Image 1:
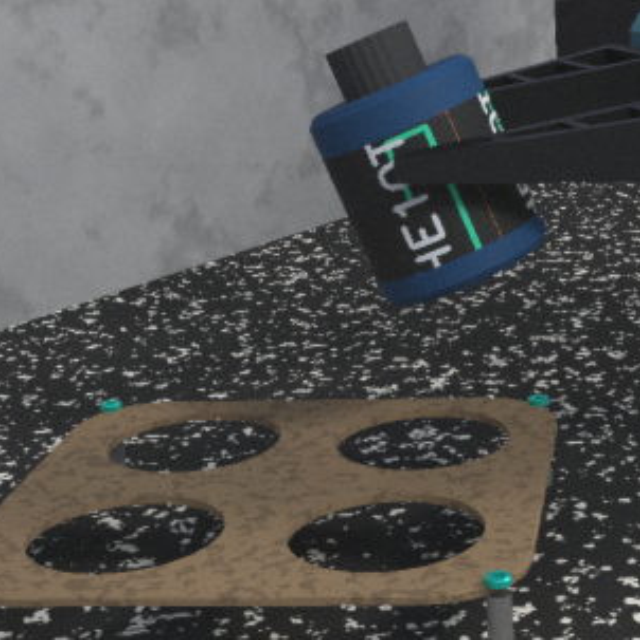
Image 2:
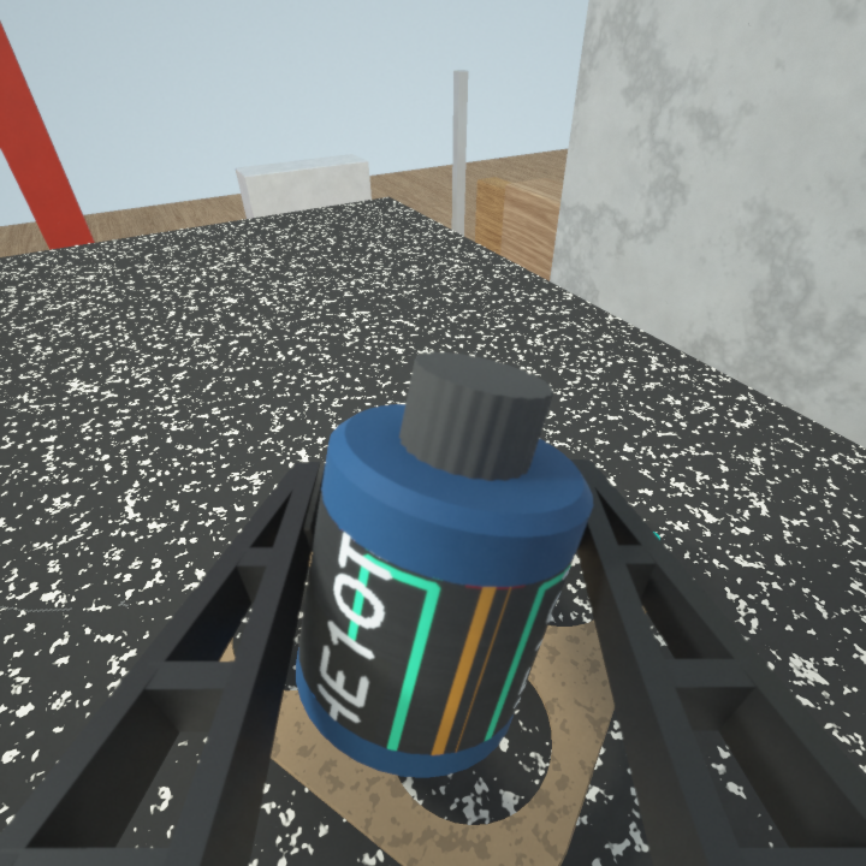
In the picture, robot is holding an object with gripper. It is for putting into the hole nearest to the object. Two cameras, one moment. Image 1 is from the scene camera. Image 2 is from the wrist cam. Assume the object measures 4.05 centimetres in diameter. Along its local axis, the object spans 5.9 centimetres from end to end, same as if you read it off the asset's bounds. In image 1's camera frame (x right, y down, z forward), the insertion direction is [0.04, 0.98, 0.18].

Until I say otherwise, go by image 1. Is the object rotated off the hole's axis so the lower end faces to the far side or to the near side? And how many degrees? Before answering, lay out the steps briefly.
If it were straight, the object would be seen about 75° from end-on
It's seen about 81° from end-on
Its top leans 81 - 75 = 6° to the far side, so its lower end points to the near side
Final answer: 6° to the near side

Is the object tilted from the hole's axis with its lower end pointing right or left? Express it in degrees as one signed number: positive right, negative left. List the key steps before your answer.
Lower end at (469, 272)
50 mm back along its center line: (381, 74)
If it were straight, that would be at (459, 57)
The difference has a component of 78.1 px left
At about 4.42 px/mm, that's 78.1 / 4.42 = 17.7 mm
Its top leans asin(17.7 / 50) = 21° that way, so its lower end points right
Final answer: 21

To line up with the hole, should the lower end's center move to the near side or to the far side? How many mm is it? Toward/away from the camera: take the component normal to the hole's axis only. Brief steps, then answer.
Image 1: lower end at (469, 272), hole at (422, 438)
Image 2: lower end at (406, 675), hole at (468, 724)
Let g be the gap along the axis, d the offset away from image 1's camera, and s the offset to the right in image 1
s ≈ 12.9 mm
In image 1 it looks 37.1 mm out along the axis: 0.94 g + 0.34 d - 0.01 s = 37.1
In image 2 it looks -12.3 mm across the axis (right is positive): 0.96 d - 0.27 s = -12.3
Solving: g = 42.9 mm, d = -9.2 mm
Final answer: 9.2 mm to the far side
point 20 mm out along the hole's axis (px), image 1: (418, 358)
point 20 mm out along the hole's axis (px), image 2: (471, 687)
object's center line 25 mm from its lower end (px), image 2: (434, 566)
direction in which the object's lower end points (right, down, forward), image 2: [-0.21, 0.91, 0.37]
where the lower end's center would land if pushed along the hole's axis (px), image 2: (414, 761)
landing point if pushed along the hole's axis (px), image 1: (478, 448)

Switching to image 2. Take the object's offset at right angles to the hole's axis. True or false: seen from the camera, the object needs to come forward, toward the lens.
False

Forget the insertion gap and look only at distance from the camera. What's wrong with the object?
Too close to the camera.
